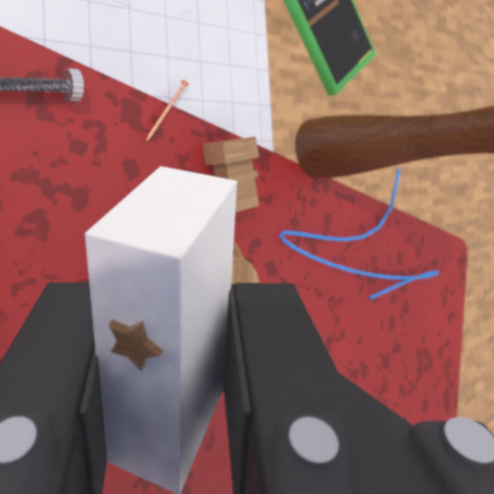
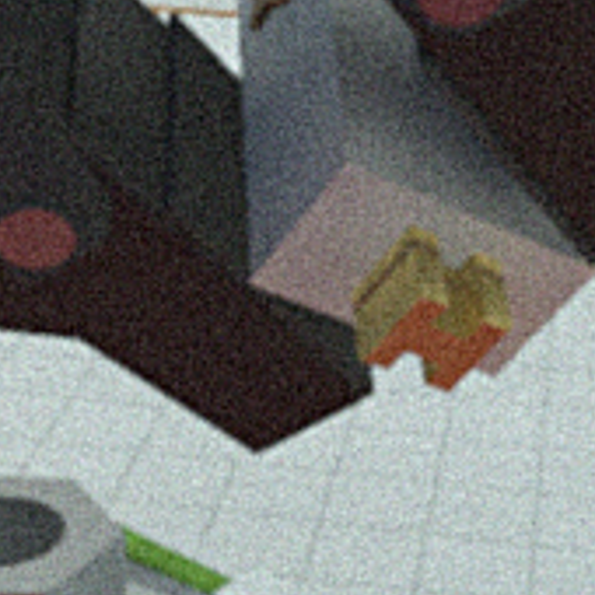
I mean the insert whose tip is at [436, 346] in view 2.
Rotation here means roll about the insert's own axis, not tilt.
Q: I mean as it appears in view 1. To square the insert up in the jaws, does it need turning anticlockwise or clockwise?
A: anticlockwise
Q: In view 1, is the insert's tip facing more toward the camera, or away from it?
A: away
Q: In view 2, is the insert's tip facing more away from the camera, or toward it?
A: toward
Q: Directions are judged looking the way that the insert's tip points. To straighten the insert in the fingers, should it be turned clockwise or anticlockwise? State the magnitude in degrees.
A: 23° anticlockwise
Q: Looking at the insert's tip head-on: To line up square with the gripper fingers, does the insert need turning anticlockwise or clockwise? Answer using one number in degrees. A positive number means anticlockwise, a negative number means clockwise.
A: -23
